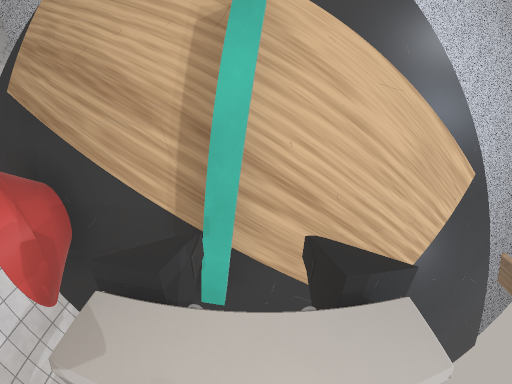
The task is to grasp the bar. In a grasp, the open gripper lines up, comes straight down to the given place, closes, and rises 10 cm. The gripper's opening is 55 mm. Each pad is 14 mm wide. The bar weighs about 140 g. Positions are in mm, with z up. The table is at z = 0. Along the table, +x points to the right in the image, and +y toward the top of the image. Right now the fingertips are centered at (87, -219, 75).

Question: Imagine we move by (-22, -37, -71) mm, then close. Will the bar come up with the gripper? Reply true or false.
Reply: true

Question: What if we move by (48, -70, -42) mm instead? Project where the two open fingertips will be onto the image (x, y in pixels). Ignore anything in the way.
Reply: (278, 286) and (338, 283)
